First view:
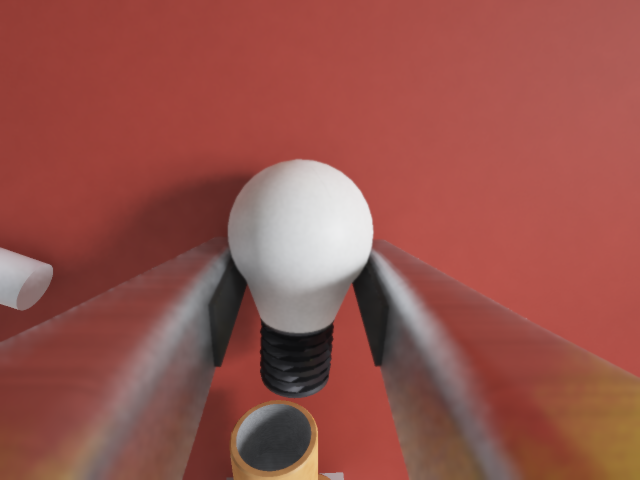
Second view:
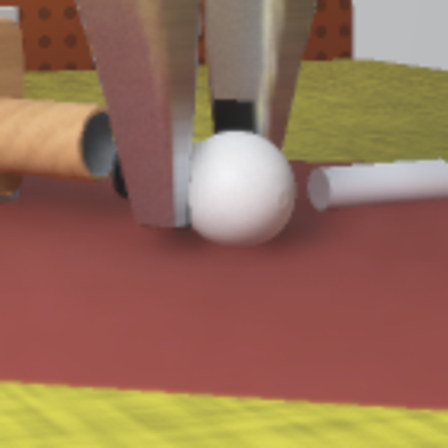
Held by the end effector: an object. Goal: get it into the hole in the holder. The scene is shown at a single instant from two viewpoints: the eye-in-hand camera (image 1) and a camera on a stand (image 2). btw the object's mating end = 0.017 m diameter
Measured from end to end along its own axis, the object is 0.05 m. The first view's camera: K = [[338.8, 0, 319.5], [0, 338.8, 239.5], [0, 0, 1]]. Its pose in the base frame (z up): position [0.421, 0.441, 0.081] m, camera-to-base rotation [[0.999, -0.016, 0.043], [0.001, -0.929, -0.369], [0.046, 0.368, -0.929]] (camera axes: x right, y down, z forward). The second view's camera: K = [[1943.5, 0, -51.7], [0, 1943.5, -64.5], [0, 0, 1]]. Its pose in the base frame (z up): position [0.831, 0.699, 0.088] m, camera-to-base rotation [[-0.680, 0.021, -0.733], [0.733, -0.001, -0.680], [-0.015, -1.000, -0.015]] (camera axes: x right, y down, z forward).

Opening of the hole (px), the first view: x=274, y=434
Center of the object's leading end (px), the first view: x=295, y=374
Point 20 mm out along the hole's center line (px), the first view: x=269, y=368
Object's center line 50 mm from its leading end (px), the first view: x=304, y=162
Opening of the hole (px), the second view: x=102, y=143
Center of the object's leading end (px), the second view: x=130, y=167
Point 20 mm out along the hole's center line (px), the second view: x=161, y=149
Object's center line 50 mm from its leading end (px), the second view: x=282, y=199
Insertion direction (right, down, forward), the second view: [-0.73, 0.00, 0.68]
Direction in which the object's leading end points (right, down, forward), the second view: [-0.69, -0.07, 0.72]
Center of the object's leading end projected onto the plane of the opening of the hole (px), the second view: x=90, y=163
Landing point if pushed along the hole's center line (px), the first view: x=296, y=416

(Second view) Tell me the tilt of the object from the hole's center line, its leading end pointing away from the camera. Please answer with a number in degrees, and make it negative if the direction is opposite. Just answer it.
3

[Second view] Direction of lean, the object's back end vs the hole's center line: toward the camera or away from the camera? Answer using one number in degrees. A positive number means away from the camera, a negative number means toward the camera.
-3

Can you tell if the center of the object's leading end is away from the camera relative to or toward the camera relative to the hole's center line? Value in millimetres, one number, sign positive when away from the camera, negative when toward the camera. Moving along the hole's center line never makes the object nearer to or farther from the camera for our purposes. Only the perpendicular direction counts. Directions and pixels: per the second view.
-4.4

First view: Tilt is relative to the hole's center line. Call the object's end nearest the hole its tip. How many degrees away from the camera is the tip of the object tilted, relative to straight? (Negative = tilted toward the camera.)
-4°

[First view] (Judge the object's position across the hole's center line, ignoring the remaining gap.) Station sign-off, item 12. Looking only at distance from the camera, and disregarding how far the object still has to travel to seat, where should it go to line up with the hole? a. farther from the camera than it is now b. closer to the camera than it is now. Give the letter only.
b

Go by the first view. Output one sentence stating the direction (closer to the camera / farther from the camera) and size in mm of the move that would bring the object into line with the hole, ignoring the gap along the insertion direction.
Move it 4.4 mm closer to the camera.
